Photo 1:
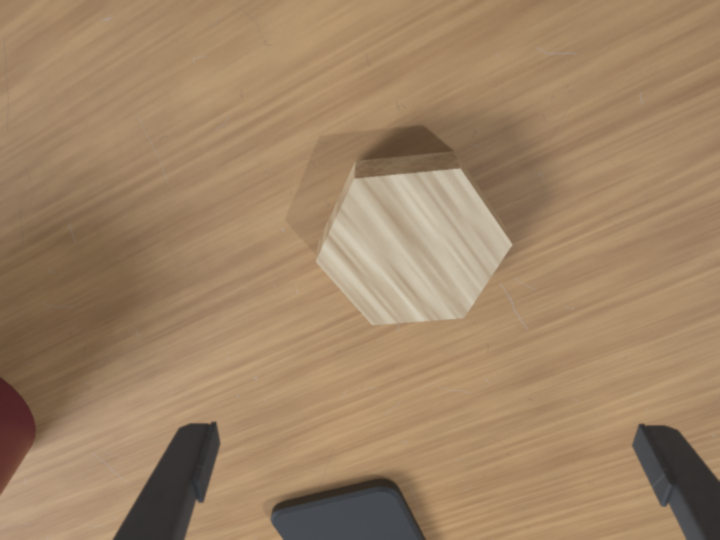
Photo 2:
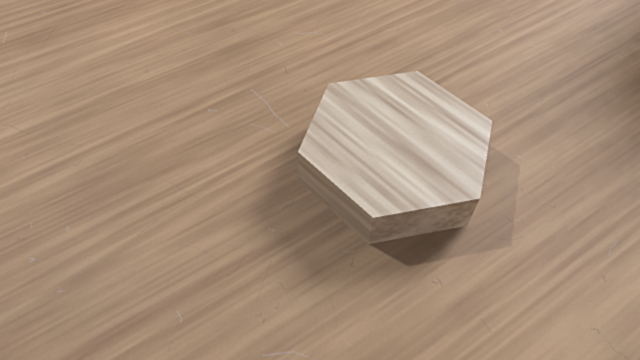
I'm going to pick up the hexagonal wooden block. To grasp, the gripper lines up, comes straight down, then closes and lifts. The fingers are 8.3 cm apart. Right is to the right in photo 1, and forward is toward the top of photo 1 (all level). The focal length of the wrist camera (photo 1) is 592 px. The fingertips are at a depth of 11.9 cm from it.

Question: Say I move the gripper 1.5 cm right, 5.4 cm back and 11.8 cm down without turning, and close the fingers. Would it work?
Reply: No

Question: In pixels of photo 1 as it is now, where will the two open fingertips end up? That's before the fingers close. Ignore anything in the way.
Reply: [334, 311] and [533, 311]

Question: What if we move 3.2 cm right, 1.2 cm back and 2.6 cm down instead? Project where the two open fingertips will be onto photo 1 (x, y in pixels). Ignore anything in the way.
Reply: [375, 389] and [713, 390]

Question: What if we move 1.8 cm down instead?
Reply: [237, 371] and [603, 372]

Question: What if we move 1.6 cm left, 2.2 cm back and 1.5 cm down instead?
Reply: [178, 448] and [521, 450]

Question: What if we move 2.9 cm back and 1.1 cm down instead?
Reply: [245, 483] and [589, 485]

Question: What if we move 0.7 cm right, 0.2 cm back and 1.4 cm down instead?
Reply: [264, 391] and [640, 392]
